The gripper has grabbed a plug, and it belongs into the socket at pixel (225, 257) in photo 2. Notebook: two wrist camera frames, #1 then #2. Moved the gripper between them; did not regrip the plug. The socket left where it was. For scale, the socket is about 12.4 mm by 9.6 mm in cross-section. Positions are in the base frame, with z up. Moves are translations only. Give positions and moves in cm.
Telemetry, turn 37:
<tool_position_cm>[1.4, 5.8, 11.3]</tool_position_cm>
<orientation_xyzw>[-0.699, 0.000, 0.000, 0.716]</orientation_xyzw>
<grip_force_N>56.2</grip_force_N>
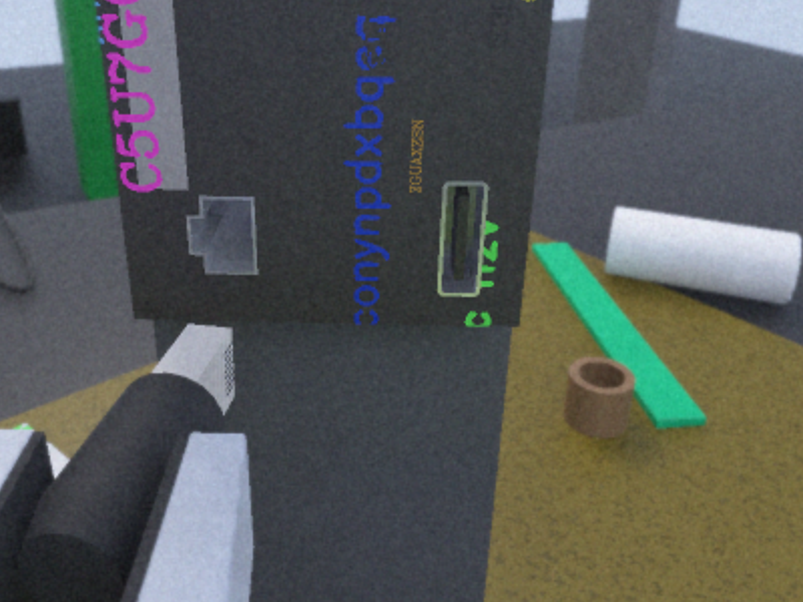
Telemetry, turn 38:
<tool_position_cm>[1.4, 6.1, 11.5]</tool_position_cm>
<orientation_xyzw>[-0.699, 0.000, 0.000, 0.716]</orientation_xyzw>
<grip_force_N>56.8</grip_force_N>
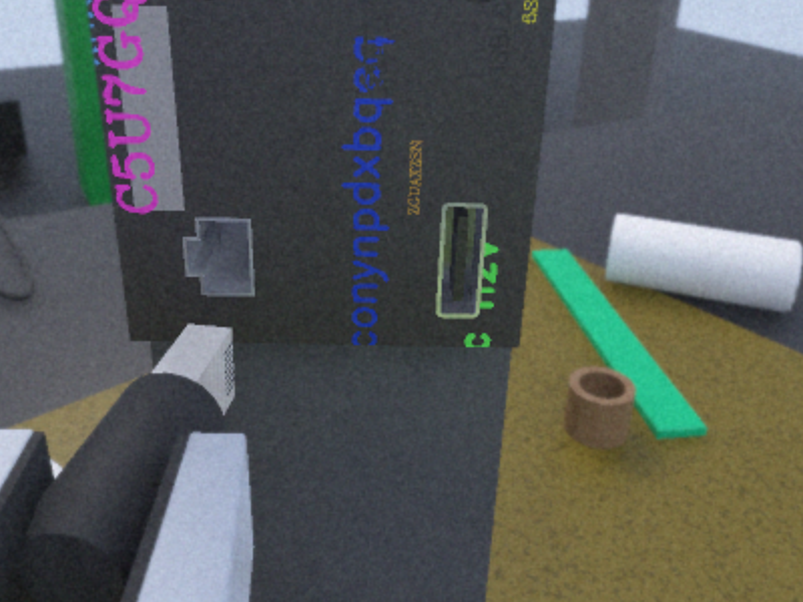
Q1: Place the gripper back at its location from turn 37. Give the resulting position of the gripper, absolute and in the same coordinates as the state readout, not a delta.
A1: [1.4, 5.8, 11.3]

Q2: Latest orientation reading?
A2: [-0.699, 0.000, 0.000, 0.716]
